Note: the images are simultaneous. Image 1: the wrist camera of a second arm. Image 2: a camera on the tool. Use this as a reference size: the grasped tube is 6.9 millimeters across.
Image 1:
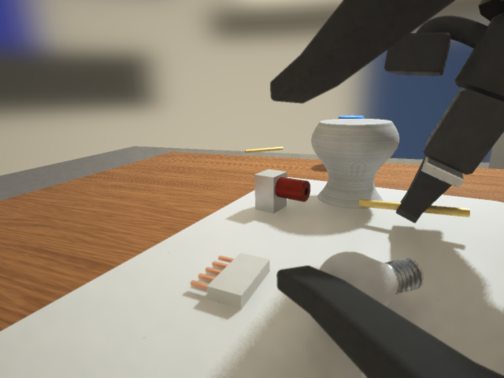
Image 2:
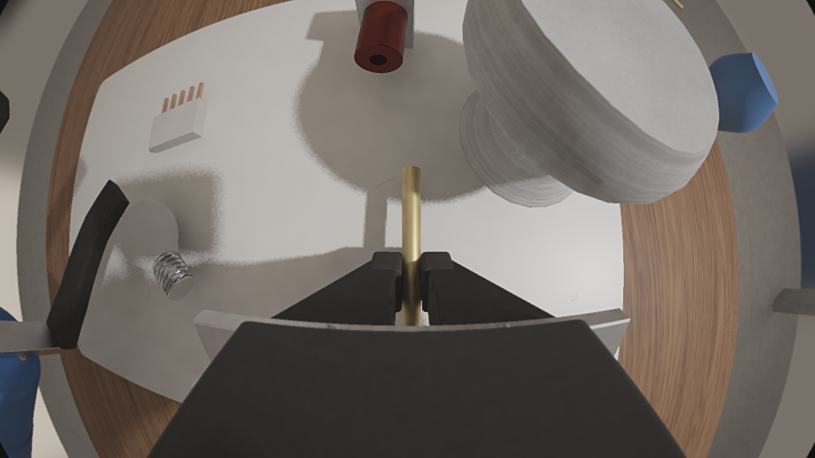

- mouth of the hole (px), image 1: (306, 191)
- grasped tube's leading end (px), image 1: (359, 202)
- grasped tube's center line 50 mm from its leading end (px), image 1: (422, 208)
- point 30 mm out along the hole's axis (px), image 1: (337, 196)
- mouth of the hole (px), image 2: (378, 60)
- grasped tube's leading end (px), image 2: (411, 169)
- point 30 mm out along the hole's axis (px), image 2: (368, 122)
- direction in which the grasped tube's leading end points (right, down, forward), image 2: [0.00, -0.99, 0.15]
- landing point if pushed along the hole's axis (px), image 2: (418, 72)
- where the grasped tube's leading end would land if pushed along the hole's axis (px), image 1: (313, 194)
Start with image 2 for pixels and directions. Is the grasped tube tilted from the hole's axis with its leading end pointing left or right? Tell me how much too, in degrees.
left, 3.9°
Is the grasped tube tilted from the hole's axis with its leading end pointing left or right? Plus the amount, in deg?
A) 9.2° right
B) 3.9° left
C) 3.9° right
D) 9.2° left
B
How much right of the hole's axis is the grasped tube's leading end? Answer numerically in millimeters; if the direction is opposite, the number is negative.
+17.6
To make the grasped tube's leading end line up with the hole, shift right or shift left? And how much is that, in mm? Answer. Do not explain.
left, 17.6 mm
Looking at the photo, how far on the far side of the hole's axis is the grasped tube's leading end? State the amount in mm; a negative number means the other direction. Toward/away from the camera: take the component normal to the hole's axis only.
+6.5
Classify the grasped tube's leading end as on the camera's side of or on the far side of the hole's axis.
far side
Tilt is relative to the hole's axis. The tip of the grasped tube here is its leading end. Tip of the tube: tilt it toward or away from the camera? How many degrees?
Toward, 4.0°
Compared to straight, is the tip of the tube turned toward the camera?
No
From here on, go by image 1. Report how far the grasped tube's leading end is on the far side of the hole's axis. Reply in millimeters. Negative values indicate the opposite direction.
+18.7
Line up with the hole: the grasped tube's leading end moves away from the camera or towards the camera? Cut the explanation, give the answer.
towards
